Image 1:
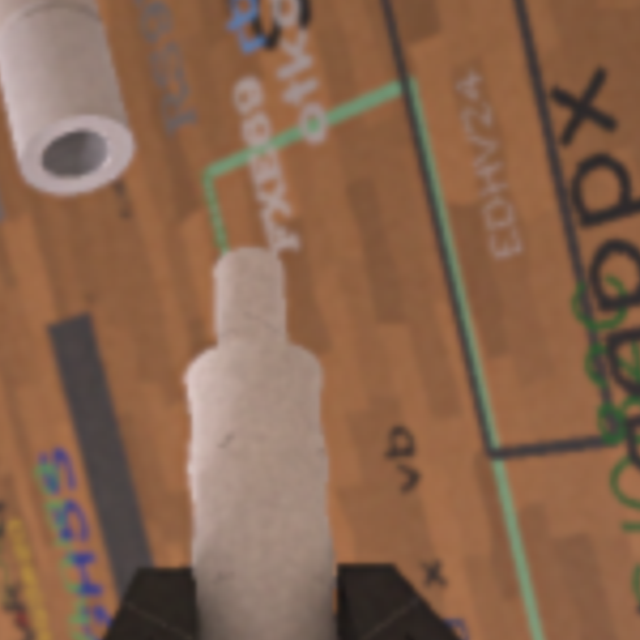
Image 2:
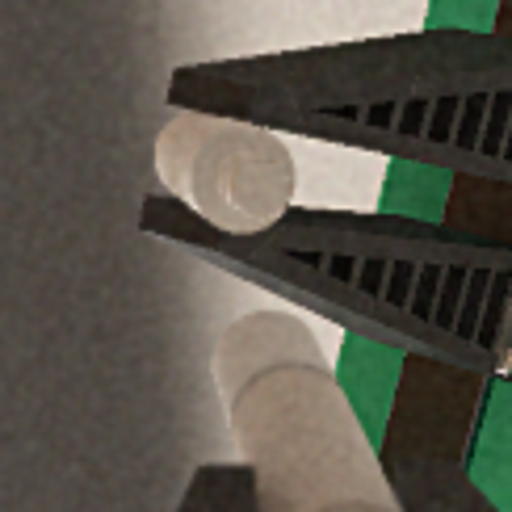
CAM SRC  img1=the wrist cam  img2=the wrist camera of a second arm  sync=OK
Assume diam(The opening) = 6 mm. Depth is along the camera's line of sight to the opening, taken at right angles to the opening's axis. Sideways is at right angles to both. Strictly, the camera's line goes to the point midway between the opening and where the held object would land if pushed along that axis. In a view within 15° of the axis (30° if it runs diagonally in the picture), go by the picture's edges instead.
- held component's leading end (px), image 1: (248, 267)
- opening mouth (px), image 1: (76, 156)
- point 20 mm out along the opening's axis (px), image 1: (123, 349)
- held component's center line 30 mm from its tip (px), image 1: (264, 591)
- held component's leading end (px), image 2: (262, 189)
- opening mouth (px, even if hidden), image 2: (266, 361)
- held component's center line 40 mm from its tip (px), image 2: (203, 158)
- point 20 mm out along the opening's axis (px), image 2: (236, 285)
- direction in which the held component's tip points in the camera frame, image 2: [0.15, 0.25, -0.96]
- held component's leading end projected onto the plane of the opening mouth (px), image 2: (285, 233)
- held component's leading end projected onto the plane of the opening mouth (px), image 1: (213, 144)
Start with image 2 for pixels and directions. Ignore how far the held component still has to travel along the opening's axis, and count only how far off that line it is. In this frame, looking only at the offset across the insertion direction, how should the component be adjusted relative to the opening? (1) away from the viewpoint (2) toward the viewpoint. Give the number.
1
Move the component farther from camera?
Yes
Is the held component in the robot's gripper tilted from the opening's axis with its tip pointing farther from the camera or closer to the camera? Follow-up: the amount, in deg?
closer, 10°
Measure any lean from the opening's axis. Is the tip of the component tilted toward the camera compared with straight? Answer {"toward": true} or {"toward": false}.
{"toward": true}
